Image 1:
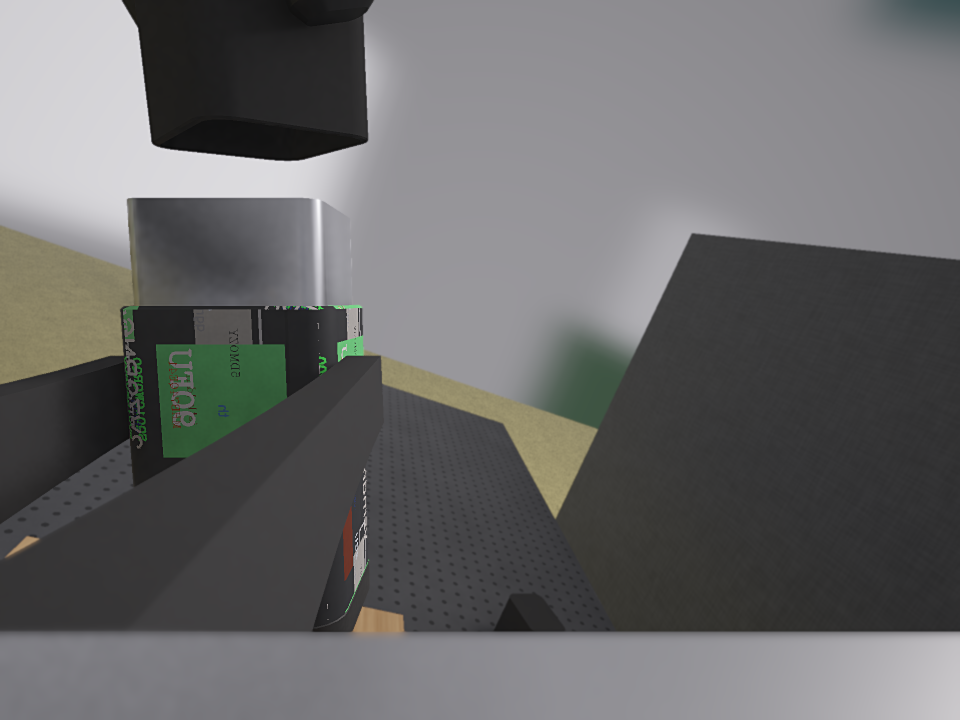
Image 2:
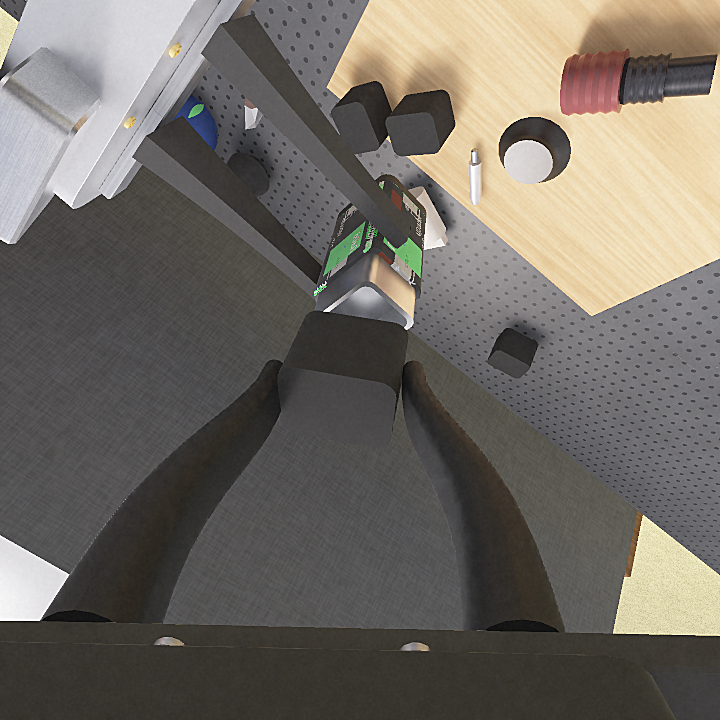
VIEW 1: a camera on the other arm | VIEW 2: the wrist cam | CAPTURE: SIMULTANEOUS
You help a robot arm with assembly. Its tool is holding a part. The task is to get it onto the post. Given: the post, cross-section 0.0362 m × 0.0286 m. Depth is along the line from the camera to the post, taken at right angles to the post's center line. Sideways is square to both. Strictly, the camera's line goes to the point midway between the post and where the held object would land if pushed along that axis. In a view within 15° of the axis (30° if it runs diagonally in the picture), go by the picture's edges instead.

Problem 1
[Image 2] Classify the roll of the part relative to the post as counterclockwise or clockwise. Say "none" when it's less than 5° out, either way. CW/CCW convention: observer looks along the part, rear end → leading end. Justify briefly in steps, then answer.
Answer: Across its leading end, its midline runs from (304, 341) to (405, 358)
Matched to the post, that would run from (320, 372) to (392, 324)
So it's rolled about 48° clockwise
=> Clockwise

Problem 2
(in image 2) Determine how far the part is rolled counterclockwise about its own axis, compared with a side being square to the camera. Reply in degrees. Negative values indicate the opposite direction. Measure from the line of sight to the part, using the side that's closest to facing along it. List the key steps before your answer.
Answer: Across its leading end, its midline runs from (304, 341) to (405, 358)
Square to the camera, that would run from (305, 334) to (403, 365)
So it's rolled about 11° counterclockwise
=> 11

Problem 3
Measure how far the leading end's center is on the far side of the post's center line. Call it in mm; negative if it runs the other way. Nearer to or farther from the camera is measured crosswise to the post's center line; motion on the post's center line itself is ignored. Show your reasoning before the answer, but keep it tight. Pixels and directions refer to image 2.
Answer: Image 2: leading end at (354, 349), post at (360, 323)
Image 1: leading end at (258, 143), post at (249, 210)
Let g be the gap along the axis, d the offset away from image 2's camera, and s the offset to the right in image 2
s ≈ -0.5 mm
In image 2 it looks 10.4 mm out along the axis: 0.65 g + 0.76 d = 10.4
In image 1 it looks 13.2 mm out along the axis: 0.99 g - 0.04 d - 0.14 s = 13.2
Solving: g = 13.4 mm, d = 2.3 mm
=> 2.3

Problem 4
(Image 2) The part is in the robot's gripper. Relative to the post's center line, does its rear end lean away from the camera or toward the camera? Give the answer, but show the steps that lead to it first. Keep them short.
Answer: Leading end at (354, 349)
30 mm back along its center line: (337, 403)
If it were straight, that would be at (343, 408)
The difference has a component of 3.2 px toward the camera
At about 1.85 px/mm, that's 3.2 / 1.85 = 1.7 mm
Its rear end leans asin(1.7 / 30) = 3° that way, so its leading end points away from the camera
=> Toward

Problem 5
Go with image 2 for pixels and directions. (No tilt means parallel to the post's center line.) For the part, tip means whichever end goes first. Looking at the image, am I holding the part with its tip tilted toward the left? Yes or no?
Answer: No

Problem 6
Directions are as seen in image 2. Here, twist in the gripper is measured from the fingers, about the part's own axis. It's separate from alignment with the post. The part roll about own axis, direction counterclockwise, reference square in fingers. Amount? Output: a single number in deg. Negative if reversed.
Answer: -4
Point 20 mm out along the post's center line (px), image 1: (245, 108)
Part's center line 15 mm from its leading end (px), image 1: (252, 63)
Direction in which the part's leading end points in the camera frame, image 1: [0.00, 0.98, 0.21]
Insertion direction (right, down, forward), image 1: [0.00, 0.99, 0.11]
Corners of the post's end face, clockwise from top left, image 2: (305, 324), (367, 277), (417, 322), (355, 363)
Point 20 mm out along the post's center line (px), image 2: (354, 357)
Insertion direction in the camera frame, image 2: [0.12, -0.69, 0.71]
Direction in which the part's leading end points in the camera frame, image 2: [0.19, -0.64, 0.75]
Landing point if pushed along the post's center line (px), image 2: (358, 327)
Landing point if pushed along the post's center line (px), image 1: (261, 211)

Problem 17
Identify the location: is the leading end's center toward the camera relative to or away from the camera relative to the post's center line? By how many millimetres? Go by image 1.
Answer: 0.1 mm away

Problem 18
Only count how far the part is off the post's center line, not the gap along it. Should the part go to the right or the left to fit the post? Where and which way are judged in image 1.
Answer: It should go to the left.

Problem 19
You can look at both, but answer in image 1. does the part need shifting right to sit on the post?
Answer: no

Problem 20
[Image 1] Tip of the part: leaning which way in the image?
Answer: Right
